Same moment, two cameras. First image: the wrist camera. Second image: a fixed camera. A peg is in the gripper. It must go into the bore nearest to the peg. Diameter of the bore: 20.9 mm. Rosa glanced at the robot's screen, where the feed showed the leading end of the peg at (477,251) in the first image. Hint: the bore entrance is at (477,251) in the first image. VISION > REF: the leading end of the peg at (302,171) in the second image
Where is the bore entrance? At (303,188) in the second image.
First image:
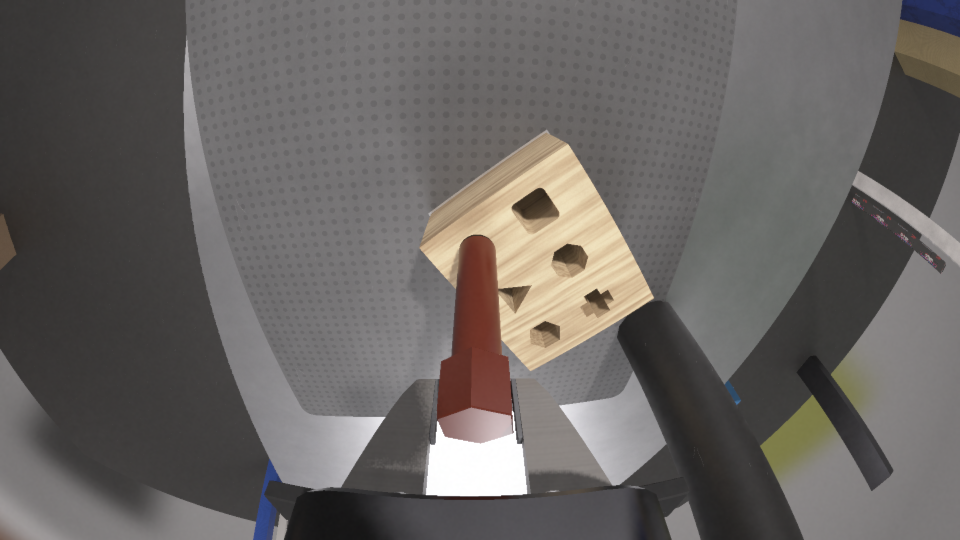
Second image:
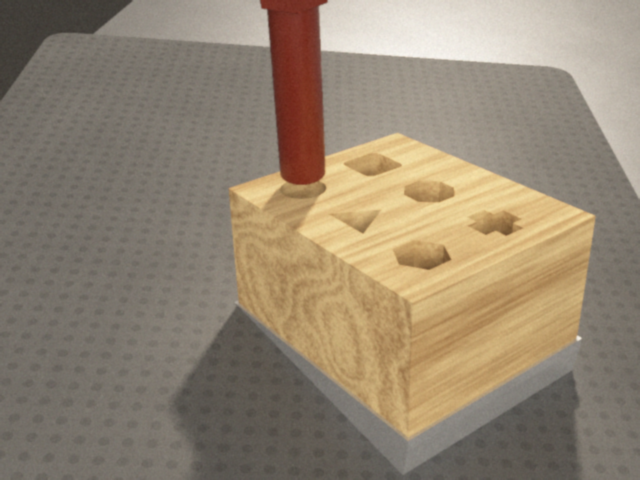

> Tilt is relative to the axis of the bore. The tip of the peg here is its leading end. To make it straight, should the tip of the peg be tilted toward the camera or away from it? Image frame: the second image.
The tip should be tilted 10° toward the camera.
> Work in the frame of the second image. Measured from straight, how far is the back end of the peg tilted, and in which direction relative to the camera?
10°, toward the camera
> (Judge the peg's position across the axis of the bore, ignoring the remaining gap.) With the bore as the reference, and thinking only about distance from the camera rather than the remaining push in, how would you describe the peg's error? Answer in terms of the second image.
Further from the camera than the target
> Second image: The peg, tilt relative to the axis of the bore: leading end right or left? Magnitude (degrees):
Right, 1°
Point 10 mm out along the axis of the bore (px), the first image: (477,258)
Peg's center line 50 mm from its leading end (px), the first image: (477,315)
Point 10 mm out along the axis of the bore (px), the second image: (302,167)
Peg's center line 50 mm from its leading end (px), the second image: (296,69)
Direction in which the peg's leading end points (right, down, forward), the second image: [0.04, 0.77, 0.63]
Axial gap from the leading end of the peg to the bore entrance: 7 mm
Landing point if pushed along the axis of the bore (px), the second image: (303,185)
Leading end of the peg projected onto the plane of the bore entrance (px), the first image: (477,246)
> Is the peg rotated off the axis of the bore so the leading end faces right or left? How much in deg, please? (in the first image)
Right, 1°
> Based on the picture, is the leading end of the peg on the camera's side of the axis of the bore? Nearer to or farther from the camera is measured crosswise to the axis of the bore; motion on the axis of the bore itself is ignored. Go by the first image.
Yes
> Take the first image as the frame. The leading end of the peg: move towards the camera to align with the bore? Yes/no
No
